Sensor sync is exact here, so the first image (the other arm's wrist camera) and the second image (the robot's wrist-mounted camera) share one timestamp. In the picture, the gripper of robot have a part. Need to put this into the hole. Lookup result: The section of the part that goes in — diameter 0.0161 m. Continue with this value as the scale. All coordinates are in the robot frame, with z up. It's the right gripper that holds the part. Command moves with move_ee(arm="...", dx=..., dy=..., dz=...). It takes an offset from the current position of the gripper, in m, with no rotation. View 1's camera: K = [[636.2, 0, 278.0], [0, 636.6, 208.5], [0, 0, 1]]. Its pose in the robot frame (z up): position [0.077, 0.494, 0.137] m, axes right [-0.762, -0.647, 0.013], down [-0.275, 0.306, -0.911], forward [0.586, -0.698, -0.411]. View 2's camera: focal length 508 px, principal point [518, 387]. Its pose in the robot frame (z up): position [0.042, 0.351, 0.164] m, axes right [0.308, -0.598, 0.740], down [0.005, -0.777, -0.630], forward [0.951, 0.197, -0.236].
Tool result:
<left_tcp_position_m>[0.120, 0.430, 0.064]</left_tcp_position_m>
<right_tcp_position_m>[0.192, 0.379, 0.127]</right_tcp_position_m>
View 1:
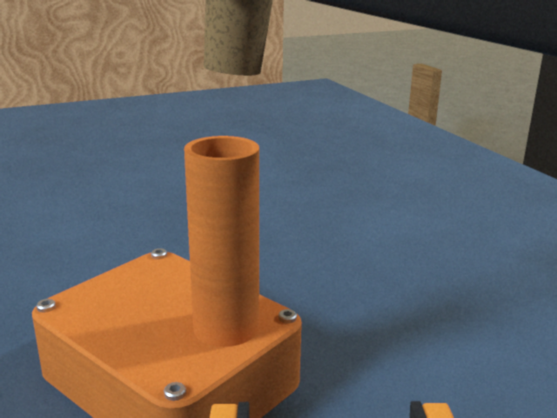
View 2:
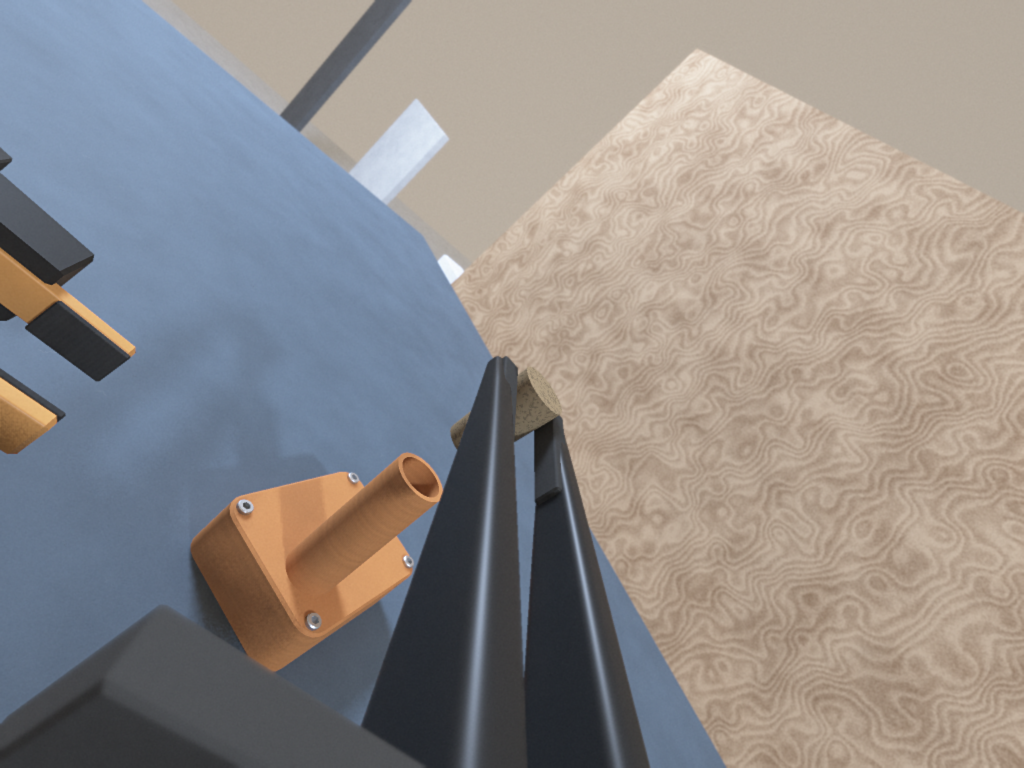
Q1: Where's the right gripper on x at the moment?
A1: 0.192 m
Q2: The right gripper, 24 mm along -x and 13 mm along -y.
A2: move_ee(arm="right", dx=-0.024, dy=-0.013, dz=0.000)
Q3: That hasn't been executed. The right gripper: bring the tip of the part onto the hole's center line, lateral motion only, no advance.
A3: move_ee(arm="right", dx=0.003, dy=0.002, dz=0.000)
